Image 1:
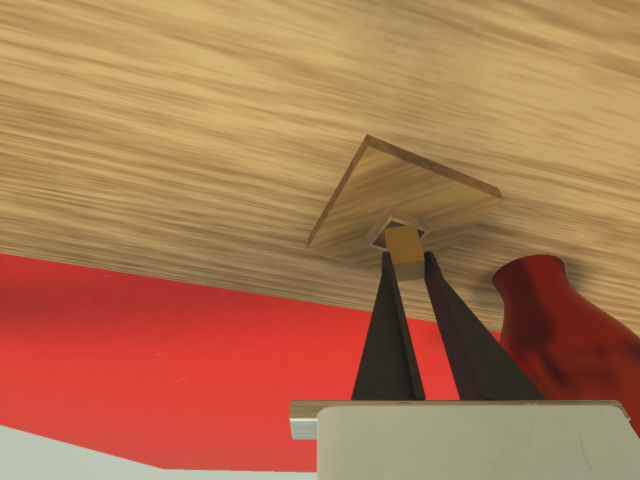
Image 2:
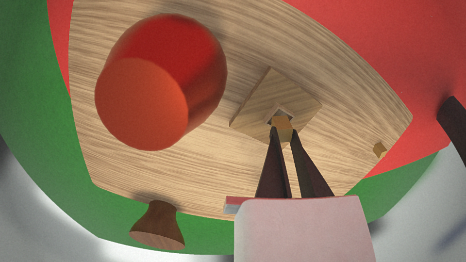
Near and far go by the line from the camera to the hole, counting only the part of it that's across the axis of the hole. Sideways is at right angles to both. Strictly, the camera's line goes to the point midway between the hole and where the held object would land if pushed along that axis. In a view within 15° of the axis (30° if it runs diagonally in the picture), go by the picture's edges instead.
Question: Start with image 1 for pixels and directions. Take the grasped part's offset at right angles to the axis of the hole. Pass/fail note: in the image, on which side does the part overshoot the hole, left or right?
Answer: Right
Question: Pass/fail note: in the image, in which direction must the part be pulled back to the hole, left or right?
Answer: Left
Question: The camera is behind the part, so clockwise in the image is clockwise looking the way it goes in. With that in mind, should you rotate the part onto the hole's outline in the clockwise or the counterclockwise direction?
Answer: Rotate it in the clockwise direction.
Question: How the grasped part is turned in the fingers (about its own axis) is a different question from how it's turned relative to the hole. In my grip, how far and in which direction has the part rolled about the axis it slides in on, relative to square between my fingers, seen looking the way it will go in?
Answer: 13° counterclockwise
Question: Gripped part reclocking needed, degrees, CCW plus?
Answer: -13°
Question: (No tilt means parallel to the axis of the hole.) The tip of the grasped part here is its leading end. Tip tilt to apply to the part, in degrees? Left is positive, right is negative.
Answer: -2°
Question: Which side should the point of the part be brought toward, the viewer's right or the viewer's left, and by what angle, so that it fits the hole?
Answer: The viewer's right, 2°
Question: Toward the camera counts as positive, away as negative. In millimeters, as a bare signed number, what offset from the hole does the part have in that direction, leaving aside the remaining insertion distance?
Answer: 1.8
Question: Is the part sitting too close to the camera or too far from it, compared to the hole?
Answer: Too close
